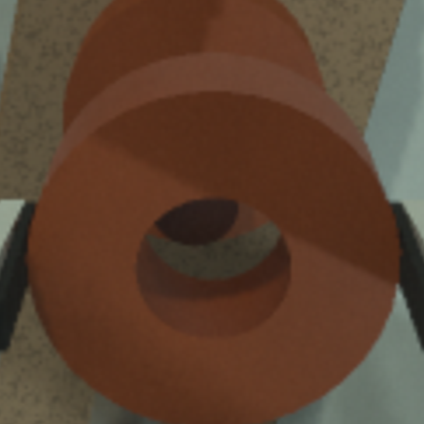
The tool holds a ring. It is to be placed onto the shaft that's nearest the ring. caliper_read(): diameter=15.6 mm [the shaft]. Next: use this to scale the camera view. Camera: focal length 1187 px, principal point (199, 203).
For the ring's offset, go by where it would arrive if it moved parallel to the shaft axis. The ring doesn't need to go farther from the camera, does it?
Yes, it does.
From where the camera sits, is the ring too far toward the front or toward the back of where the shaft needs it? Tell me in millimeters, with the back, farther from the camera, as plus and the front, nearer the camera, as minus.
-2.0 mm
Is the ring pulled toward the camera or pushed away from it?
pulled
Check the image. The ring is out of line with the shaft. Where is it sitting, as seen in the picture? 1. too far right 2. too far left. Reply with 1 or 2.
1
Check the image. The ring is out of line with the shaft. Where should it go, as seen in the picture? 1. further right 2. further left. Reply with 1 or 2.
2
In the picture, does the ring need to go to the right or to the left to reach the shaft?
It needs to go to the left.
